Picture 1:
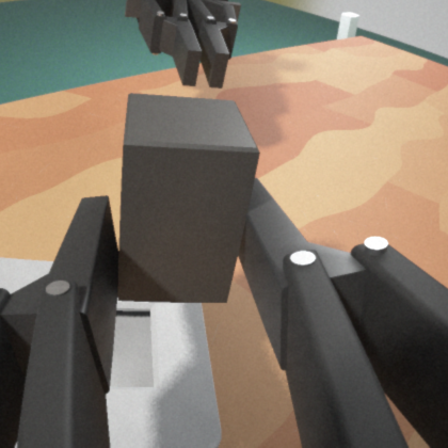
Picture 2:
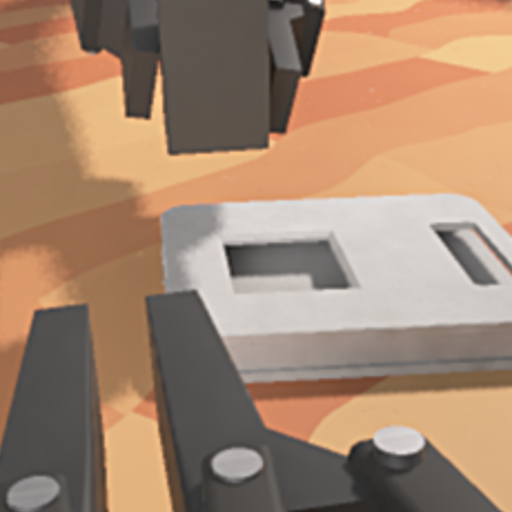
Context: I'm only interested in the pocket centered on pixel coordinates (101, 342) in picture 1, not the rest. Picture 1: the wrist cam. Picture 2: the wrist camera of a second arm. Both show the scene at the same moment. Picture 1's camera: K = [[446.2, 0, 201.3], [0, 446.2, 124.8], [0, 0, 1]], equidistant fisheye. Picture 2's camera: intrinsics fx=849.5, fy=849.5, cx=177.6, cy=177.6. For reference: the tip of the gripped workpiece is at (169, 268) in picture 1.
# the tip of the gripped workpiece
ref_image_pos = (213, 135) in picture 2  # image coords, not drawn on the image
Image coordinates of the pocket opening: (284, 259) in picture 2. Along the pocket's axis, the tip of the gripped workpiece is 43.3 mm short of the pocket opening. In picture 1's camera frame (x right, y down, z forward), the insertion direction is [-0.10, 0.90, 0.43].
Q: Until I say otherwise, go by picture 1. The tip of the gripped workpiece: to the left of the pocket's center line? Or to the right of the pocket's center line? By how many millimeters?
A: right, 22.7 mm

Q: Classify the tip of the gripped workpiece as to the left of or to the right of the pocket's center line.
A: right

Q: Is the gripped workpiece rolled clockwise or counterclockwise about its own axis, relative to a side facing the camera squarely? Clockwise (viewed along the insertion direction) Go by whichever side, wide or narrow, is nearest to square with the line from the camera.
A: counterclockwise

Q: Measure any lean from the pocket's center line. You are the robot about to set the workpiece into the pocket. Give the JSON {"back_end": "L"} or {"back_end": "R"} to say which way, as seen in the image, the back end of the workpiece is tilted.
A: {"back_end": "R"}

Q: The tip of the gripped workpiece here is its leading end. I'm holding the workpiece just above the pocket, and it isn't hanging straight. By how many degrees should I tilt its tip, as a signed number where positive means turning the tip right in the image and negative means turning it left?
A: 2°

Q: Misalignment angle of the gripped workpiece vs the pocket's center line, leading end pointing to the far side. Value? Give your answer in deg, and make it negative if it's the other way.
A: -2

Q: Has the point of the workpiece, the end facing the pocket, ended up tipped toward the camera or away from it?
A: Toward the camera

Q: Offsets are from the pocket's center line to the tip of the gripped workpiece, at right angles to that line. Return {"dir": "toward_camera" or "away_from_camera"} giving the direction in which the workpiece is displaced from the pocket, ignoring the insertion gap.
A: {"dir": "toward_camera"}

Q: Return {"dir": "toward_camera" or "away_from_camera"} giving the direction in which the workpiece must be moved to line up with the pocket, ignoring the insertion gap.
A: {"dir": "away_from_camera"}
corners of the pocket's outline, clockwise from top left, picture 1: (57, 302), (150, 306), (154, 385), (45, 380)
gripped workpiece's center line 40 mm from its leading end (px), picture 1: (183, 152)
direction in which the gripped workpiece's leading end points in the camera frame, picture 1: [-0.12, 0.91, 0.40]
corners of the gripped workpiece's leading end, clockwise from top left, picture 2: (166, 122), (253, 116), (266, 149), (170, 155)
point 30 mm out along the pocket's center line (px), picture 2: (286, 175)
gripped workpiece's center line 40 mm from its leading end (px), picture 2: (209, 8)
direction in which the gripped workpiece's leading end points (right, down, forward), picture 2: [0.05, 0.91, 0.41]
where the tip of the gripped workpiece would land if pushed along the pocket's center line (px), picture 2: (214, 258)
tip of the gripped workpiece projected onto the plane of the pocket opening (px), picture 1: (163, 349)

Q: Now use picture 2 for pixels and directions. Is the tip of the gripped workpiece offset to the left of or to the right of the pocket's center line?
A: left
